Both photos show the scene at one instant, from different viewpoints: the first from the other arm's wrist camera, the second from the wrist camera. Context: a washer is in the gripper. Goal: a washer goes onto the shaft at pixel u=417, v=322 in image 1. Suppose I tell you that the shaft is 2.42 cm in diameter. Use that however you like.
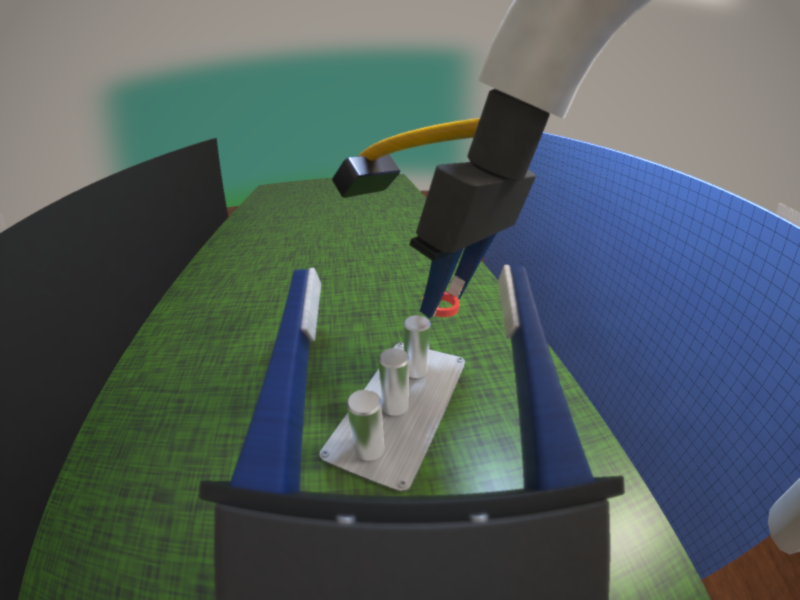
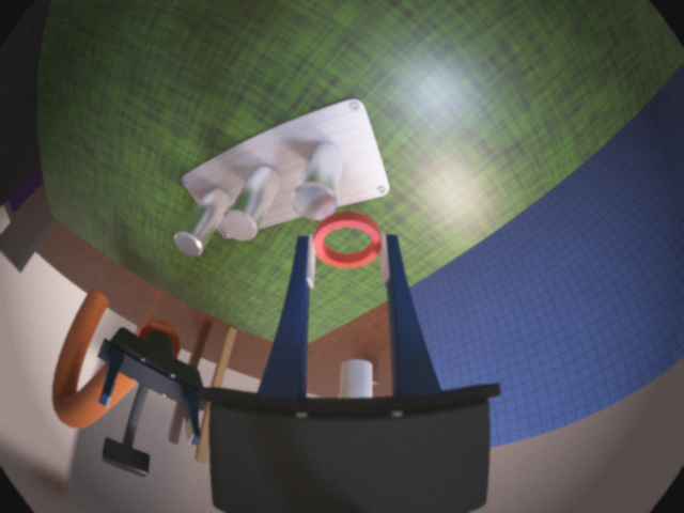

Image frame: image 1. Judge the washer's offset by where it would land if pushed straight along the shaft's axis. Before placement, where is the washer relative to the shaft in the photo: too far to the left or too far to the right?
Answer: It's too far to the right.
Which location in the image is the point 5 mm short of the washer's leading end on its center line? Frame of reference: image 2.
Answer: (347, 243)
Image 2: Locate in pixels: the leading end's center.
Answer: (347, 236)
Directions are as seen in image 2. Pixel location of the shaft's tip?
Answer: (313, 203)
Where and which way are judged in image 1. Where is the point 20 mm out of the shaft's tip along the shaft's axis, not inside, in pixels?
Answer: (417, 303)
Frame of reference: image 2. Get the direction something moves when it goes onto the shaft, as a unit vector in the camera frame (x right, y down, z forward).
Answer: [0.06, -0.72, 0.69]
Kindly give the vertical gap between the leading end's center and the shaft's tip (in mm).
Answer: 12.0 mm
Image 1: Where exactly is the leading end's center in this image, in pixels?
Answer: (440, 307)
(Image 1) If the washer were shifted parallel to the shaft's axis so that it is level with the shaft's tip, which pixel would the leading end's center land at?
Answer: (439, 318)
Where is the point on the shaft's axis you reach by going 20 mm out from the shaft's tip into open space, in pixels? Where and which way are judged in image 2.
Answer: (307, 228)
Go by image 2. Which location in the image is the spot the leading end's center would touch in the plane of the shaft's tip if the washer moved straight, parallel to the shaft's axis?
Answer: (348, 222)
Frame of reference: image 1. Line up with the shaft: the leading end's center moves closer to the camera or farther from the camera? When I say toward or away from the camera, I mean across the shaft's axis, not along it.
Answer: closer
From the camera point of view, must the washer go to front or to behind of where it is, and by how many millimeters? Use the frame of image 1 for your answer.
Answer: To front, 7.6 mm
